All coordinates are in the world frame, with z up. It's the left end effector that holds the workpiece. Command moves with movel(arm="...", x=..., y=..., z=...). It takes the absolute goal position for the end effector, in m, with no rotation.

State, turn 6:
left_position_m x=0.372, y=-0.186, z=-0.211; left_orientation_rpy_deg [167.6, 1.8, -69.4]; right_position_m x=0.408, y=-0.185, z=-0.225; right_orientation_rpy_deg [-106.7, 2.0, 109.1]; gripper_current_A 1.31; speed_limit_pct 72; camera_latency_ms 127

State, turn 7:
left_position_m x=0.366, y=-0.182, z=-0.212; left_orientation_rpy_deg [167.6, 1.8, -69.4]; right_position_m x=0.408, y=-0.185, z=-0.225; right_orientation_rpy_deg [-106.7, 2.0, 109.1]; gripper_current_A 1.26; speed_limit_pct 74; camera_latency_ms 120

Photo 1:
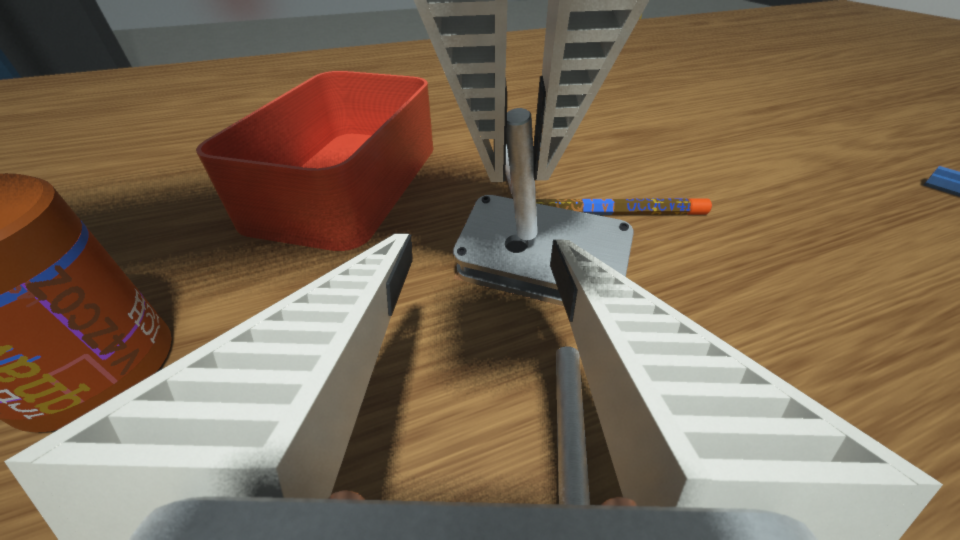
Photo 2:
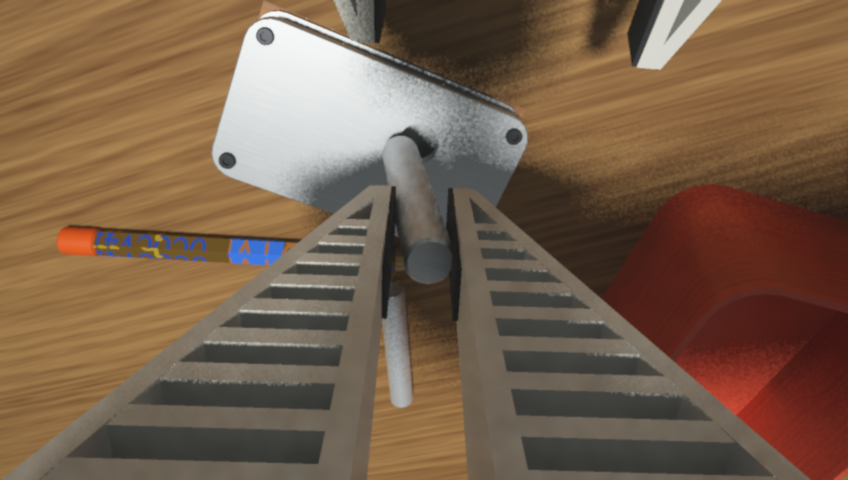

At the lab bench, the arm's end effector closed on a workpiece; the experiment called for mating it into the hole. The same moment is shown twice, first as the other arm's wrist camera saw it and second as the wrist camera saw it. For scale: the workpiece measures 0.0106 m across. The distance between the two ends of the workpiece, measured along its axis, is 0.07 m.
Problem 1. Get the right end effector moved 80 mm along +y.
movel(arm="right", x=0.408, y=-0.105, z=-0.225)
